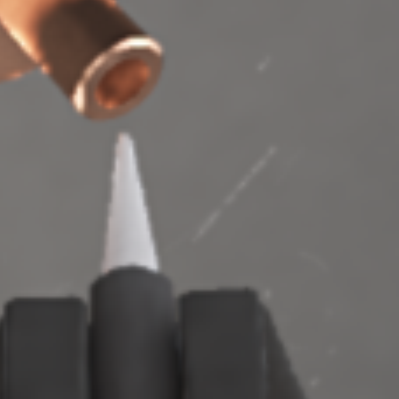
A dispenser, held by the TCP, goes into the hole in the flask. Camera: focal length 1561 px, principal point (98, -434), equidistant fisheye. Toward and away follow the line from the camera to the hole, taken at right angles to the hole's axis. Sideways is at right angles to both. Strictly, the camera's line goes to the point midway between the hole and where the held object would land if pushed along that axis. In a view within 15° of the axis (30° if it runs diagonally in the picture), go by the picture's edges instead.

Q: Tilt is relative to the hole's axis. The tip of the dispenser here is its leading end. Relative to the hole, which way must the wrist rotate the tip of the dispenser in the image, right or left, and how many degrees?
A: Left, 29 degrees
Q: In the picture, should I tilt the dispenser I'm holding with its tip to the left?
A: Yes
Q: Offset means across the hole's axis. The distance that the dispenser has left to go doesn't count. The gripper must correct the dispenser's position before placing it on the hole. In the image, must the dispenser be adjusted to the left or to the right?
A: To the right
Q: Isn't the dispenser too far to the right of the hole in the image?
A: No
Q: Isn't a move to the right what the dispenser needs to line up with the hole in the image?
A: Yes
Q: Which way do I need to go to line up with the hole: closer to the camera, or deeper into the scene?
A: Closer to the camera.
